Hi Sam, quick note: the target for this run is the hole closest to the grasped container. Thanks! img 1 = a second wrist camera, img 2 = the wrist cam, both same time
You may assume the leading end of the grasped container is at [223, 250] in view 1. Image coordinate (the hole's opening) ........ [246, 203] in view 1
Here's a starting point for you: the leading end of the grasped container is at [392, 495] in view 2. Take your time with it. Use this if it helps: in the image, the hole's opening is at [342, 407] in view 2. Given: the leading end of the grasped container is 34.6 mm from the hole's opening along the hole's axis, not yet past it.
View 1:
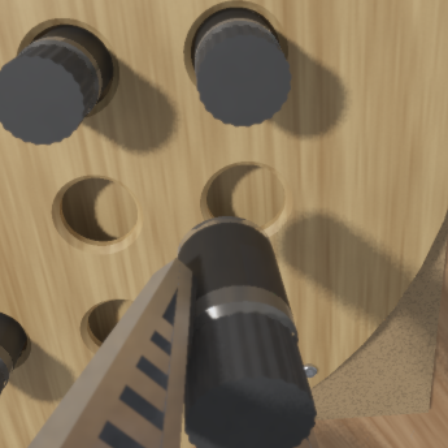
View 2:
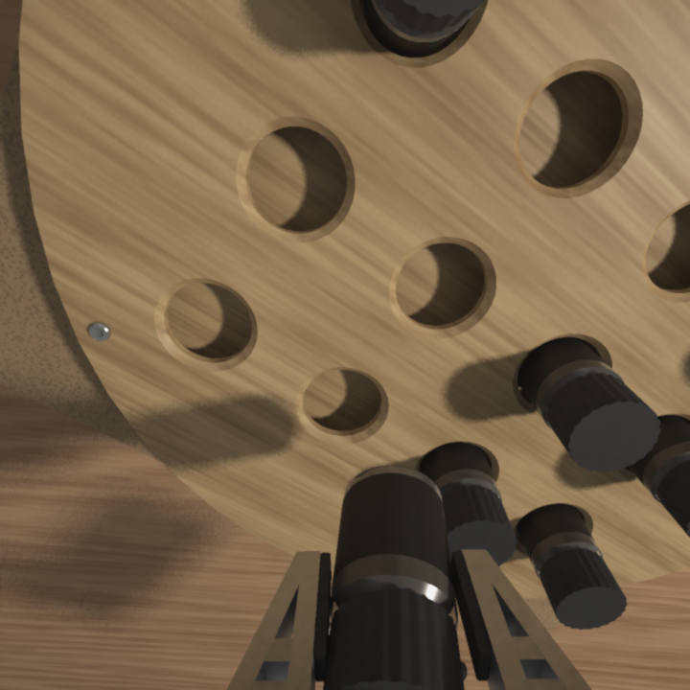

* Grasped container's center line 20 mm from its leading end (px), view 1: [234, 319]
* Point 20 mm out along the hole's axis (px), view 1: [253, 242]
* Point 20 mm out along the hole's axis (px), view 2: [341, 454]
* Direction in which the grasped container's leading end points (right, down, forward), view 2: [0.09, -0.45, 0.89]
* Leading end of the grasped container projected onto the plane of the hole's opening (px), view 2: [381, 404]
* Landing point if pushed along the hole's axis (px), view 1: [218, 179]
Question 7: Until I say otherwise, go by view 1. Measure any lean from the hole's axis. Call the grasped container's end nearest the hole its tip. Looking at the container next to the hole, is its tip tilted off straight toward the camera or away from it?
Its tip is tilted off toward the camera.
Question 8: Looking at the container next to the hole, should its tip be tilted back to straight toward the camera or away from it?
Its tip should be tilted back away from the camera.
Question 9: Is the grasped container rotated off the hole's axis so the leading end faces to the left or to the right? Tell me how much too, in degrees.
3° left
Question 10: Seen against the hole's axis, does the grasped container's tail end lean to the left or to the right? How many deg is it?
3° right
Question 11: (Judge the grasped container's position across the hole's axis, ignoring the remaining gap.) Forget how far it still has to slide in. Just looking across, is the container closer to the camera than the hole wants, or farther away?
closer
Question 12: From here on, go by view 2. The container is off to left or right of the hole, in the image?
Right
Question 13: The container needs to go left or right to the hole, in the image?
Left
